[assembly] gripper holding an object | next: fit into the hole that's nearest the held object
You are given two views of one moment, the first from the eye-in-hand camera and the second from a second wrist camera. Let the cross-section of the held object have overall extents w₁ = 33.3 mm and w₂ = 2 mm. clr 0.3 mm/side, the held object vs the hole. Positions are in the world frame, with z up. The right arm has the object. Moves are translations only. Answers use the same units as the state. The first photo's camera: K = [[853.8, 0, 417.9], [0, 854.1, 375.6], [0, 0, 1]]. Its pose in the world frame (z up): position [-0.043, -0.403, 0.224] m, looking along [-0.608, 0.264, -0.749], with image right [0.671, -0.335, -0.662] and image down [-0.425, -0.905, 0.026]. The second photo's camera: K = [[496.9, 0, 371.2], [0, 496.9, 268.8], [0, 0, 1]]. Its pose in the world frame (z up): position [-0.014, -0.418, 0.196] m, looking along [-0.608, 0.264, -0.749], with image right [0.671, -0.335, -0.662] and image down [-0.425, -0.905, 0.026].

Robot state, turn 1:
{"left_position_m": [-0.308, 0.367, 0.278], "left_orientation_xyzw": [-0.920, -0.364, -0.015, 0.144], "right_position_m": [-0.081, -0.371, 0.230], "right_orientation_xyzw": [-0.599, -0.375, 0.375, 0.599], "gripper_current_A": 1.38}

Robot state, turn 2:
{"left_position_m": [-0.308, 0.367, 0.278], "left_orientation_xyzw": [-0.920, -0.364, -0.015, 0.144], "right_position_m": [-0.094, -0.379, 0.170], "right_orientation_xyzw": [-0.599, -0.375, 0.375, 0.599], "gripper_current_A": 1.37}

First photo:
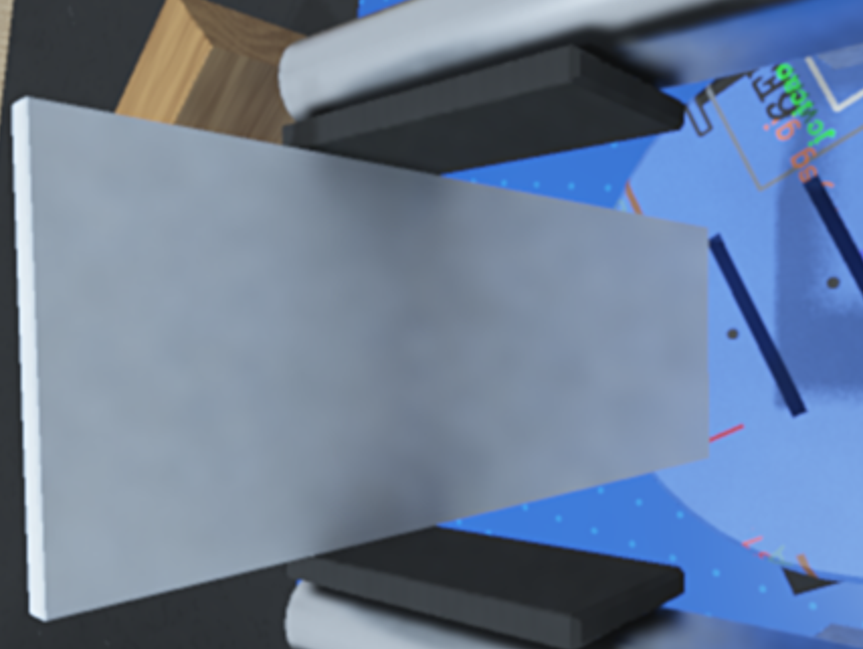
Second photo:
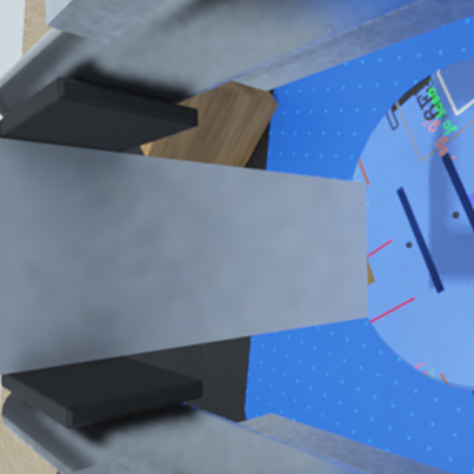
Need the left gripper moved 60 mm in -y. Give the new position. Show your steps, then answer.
Now at [-0.308, 0.367, 0.278]
Move by [0.000, -0.060, 0.000]
x: -0.308 + 0.000 = -0.308
y: 0.367 - 0.060 = 0.307
z: 0.278 + 0.000 = 0.278
=> [-0.308, 0.307, 0.278]

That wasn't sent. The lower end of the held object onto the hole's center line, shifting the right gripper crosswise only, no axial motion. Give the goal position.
[-0.094, -0.375, 0.170]
